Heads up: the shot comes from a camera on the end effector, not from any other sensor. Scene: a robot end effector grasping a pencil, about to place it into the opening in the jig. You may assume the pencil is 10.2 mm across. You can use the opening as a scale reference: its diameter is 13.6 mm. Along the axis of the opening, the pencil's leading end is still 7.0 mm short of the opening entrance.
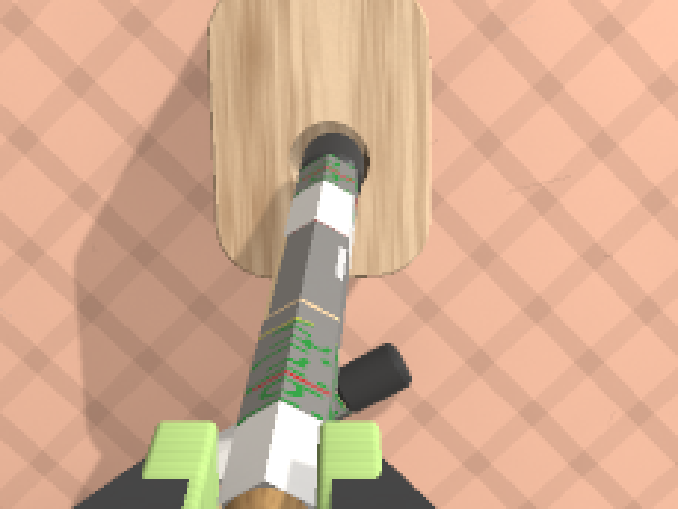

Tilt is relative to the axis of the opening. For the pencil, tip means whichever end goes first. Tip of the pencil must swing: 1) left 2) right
1
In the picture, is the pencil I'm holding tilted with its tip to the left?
No
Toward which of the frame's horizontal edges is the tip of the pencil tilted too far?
Toward the top edge
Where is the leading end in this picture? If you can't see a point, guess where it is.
[333, 161]
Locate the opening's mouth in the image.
[329, 161]
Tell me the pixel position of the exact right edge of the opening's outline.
[369, 161]
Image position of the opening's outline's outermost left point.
[288, 161]
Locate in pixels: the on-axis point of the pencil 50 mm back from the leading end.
[316, 258]
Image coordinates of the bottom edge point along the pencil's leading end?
[333, 185]
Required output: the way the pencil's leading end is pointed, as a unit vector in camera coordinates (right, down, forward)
[0.01, -0.38, 0.92]
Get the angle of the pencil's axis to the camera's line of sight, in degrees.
15°
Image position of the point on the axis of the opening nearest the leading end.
[329, 169]
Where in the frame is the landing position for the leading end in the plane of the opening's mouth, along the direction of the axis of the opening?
[333, 153]
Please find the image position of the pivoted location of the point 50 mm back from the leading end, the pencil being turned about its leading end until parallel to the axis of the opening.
[332, 234]
